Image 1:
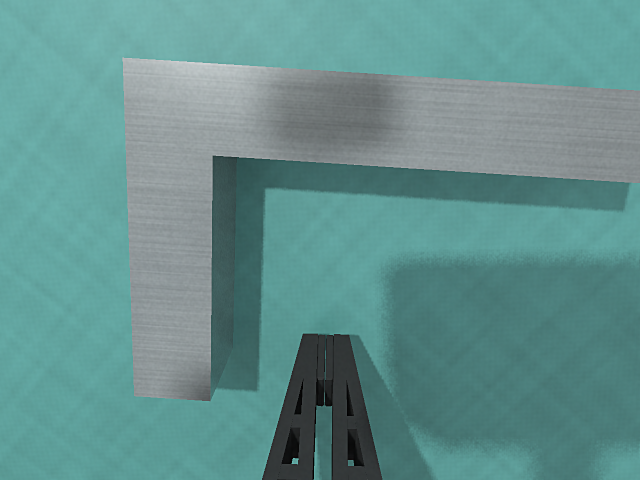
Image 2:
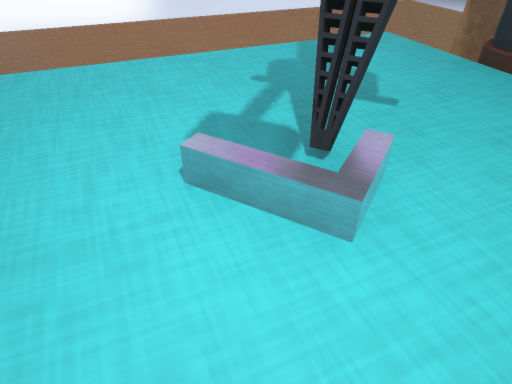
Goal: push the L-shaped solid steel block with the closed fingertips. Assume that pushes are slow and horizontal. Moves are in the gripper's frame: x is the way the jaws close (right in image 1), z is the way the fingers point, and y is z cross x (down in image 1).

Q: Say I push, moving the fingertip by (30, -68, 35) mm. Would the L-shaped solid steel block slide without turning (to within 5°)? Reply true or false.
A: false

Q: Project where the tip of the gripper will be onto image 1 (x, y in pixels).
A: (451, 68)

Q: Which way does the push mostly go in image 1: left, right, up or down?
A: up

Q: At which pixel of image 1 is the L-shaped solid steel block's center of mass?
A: (312, 173)
